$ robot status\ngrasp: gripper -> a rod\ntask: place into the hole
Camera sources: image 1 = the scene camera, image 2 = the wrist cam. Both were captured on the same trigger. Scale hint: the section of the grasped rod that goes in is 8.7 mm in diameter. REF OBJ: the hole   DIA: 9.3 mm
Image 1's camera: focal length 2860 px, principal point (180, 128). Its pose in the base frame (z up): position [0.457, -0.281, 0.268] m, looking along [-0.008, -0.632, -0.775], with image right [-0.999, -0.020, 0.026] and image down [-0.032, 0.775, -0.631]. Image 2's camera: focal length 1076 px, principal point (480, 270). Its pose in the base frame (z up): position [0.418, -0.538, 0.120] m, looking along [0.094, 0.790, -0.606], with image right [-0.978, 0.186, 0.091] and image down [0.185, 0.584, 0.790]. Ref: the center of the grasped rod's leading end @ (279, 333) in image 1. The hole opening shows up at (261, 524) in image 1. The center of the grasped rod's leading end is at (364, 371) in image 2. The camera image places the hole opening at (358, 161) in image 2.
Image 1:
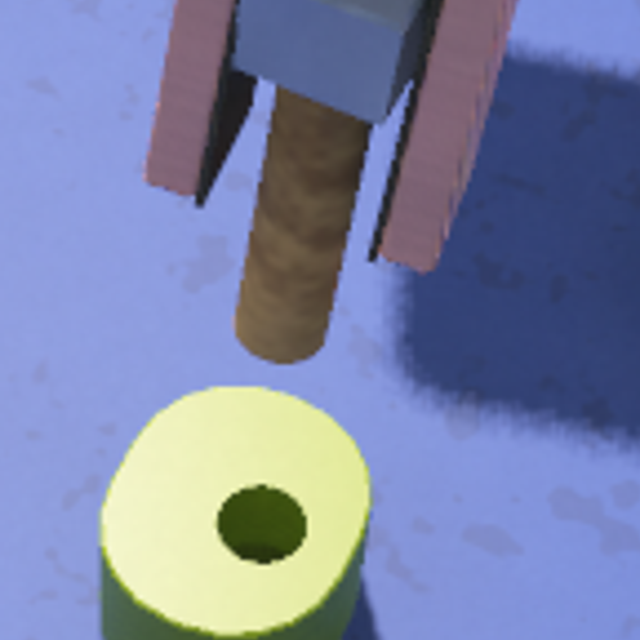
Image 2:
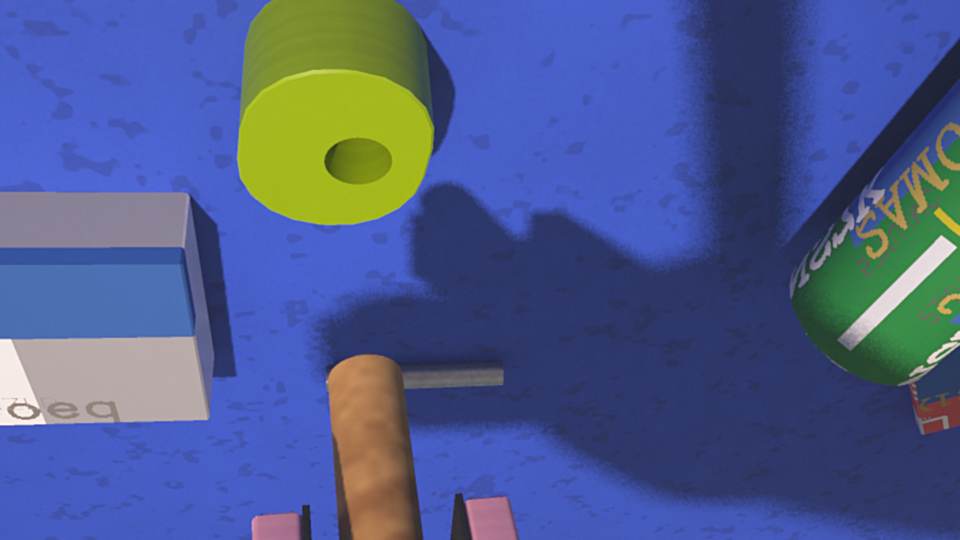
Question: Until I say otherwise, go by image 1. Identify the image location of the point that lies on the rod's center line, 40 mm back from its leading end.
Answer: (341, 26)
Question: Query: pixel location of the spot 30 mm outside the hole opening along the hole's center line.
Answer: (277, 356)
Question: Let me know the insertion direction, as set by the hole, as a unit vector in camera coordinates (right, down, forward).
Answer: [-0.03, 0.63, 0.78]
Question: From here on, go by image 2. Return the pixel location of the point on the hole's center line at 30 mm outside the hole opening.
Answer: (364, 344)
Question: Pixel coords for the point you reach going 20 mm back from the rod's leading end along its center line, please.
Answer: (379, 521)
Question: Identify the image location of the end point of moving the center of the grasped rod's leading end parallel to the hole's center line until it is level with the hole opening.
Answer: (358, 162)
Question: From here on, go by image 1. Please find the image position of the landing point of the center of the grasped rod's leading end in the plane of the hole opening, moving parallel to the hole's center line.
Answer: (261, 525)
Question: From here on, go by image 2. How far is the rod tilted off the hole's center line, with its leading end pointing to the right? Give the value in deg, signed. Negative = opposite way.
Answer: -3.0
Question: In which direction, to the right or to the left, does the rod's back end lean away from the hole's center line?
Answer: right
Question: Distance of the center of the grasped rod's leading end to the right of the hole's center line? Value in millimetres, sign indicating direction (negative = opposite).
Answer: 0.0
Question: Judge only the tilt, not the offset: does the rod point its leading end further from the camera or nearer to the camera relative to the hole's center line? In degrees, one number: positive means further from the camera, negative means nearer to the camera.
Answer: 5.3
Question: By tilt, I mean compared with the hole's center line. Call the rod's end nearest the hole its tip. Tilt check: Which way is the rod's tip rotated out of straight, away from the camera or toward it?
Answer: The tip is rotated 5.3° away from the camera.
